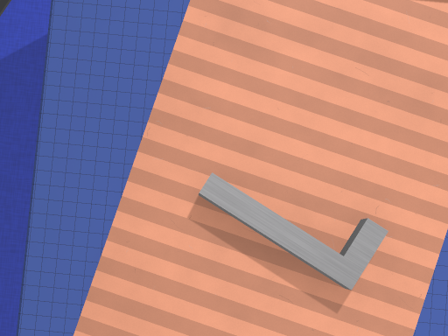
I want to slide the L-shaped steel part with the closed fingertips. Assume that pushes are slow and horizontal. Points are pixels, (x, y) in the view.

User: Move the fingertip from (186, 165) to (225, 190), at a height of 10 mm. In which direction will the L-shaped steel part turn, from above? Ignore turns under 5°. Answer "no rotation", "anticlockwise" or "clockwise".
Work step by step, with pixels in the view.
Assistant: In the view, it goes mostly right.
The center of mass is at (296, 234).
The push's line passes through the center of mass.
Pushing right, through the center of mass, slides it with almost no turn.
Answer: no rotation
